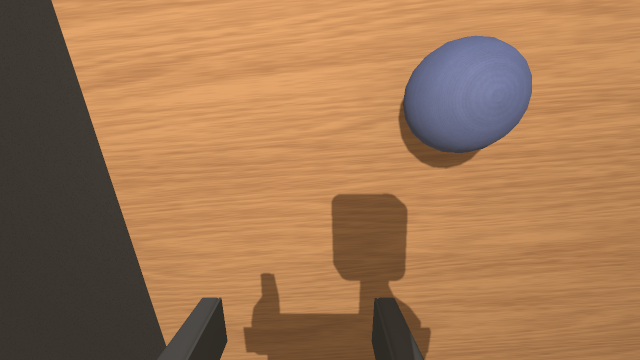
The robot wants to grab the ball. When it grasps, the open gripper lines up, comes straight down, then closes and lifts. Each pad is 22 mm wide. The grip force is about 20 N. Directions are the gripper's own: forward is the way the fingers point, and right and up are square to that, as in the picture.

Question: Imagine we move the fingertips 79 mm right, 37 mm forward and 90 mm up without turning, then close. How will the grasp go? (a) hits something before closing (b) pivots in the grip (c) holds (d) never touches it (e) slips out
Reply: c

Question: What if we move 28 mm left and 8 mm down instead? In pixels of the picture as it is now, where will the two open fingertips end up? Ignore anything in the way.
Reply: [161, 333] and [305, 334]

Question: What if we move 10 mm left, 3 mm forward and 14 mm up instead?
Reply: [198, 285] and [348, 285]

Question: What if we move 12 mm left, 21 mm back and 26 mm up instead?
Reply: [150, 308] and [352, 308]

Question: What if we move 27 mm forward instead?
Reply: [244, 277] and [362, 277]

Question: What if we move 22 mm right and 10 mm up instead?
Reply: [276, 300] and [428, 300]

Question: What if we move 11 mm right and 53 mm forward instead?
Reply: [275, 249] and [374, 249]

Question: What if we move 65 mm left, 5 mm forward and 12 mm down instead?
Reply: [88, 332] and [224, 333]
